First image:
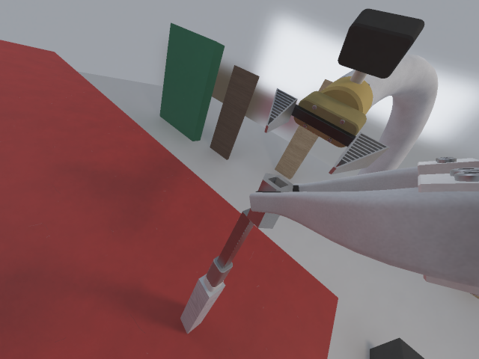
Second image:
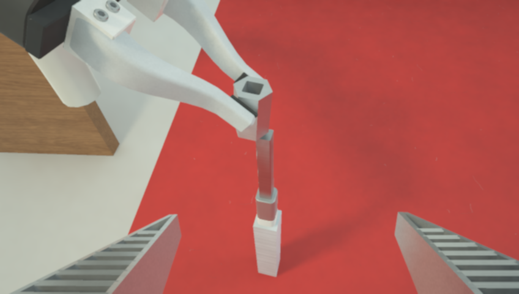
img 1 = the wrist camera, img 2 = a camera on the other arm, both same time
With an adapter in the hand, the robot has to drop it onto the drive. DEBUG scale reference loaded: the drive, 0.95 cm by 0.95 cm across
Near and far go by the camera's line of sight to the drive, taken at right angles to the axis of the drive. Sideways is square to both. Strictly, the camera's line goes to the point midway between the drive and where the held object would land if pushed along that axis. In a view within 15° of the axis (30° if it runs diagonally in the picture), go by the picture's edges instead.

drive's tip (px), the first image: [250, 214]
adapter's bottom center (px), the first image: [260, 218]
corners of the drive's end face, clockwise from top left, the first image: [242, 211], [250, 207], [259, 216], [250, 220]
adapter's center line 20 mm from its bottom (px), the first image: [271, 195]
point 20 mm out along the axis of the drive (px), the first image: [262, 193]
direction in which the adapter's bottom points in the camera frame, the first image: [-0.29, 0.83, 0.47]
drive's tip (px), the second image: [264, 134]
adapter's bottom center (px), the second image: [251, 128]
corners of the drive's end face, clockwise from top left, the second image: [258, 127], [273, 130], [270, 140], [255, 138]
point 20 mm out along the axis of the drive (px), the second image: [263, 109]
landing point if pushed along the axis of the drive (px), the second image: [251, 132]
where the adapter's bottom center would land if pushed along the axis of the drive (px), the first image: [258, 221]

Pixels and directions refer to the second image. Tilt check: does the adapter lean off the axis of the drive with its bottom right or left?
left
